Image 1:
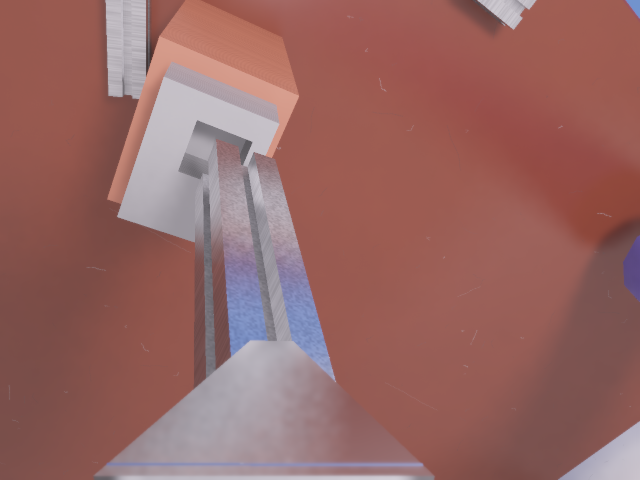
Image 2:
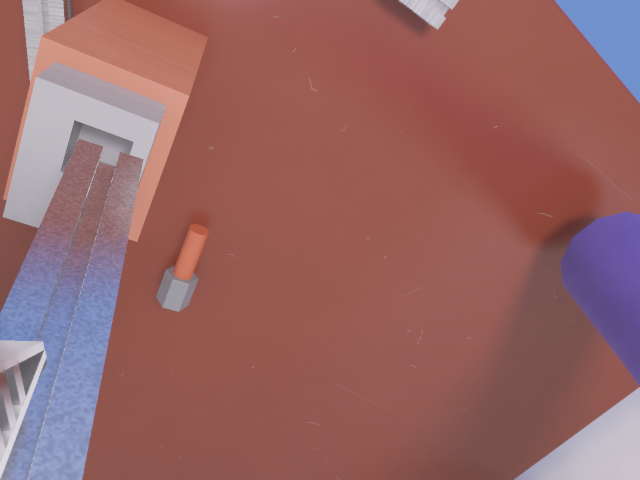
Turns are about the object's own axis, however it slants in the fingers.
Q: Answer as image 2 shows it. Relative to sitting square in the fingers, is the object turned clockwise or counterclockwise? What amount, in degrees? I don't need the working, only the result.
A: clockwise, 20°
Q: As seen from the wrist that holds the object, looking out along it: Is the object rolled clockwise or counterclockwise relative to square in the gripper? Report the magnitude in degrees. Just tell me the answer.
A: clockwise, 20°
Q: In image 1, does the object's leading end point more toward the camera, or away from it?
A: away
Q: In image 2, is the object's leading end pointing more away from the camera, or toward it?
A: away
